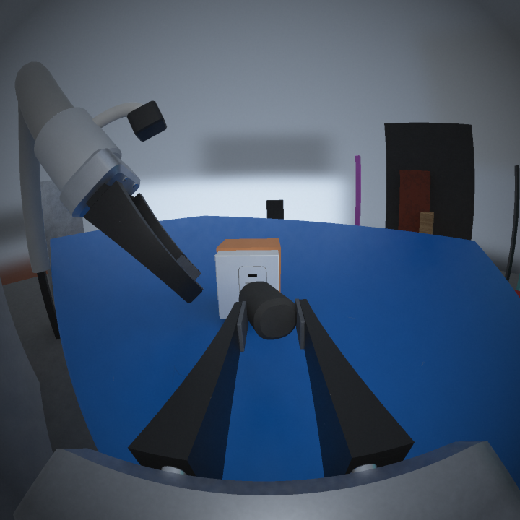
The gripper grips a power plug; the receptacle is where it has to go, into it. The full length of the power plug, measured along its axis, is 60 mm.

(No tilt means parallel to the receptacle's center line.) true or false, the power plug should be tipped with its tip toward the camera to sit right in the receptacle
true
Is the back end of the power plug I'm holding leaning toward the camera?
Yes.
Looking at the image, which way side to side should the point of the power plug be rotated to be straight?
Right
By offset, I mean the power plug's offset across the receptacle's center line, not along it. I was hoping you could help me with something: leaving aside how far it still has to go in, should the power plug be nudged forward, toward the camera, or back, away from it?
back
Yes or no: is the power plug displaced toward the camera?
Yes
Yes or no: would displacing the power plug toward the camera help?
No
